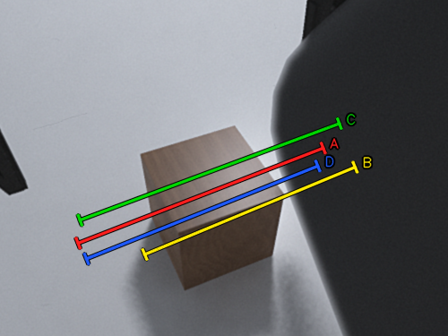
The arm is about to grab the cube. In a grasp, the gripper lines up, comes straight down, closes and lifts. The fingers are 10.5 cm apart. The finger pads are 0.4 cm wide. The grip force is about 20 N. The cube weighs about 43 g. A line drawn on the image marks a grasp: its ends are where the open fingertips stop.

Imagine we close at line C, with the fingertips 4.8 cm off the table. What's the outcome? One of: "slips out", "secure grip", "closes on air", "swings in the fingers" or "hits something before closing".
closes on air
